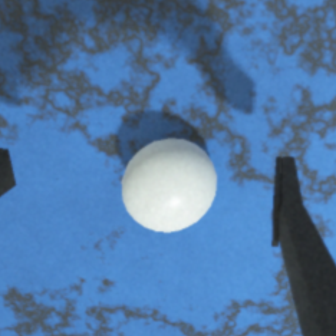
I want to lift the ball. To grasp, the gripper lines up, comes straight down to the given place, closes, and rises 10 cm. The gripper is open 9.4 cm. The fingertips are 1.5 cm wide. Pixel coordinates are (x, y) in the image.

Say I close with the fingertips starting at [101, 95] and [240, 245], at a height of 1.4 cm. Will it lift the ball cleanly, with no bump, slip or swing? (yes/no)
yes
